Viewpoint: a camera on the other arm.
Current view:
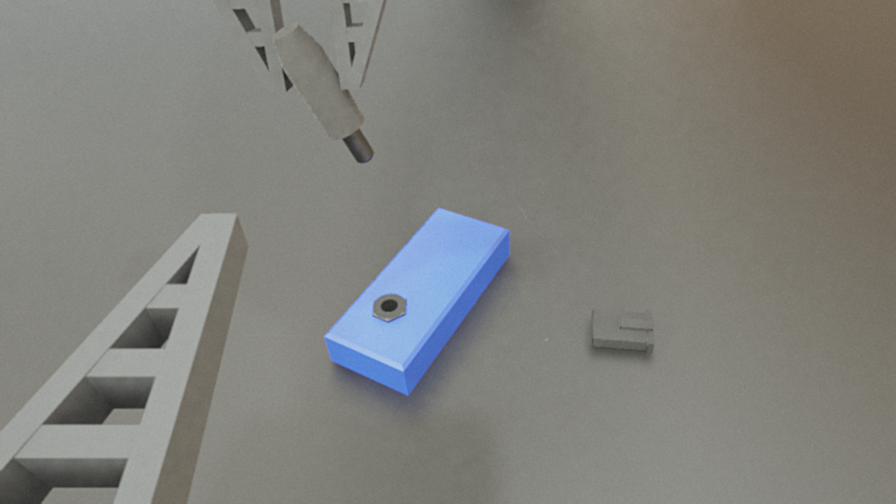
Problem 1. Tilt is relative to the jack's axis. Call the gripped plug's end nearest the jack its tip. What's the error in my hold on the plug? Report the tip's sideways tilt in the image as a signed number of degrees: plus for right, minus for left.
20°
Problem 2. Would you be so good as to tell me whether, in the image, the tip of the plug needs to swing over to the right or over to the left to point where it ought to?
It needs to swing 20° over to the left.
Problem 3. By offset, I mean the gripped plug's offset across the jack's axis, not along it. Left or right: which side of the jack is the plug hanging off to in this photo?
right
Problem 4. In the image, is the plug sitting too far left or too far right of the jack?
Right
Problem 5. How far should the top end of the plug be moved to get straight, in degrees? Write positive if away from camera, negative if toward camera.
-5°
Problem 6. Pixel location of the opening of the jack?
[389, 305]
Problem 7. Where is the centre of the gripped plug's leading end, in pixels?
[366, 158]
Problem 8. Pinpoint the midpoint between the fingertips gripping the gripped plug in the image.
[316, 87]
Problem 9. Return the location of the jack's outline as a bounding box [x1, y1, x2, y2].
[380, 299, 398, 312]
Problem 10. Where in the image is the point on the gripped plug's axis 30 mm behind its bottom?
[307, 65]
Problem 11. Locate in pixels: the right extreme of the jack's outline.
[398, 303]
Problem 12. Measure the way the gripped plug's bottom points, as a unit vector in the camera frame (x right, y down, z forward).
[0.41, 0.68, 0.61]
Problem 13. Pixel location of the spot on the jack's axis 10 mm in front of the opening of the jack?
[385, 284]
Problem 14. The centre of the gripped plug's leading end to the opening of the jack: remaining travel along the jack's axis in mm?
58 mm
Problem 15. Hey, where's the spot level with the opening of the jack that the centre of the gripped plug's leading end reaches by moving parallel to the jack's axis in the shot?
[394, 303]
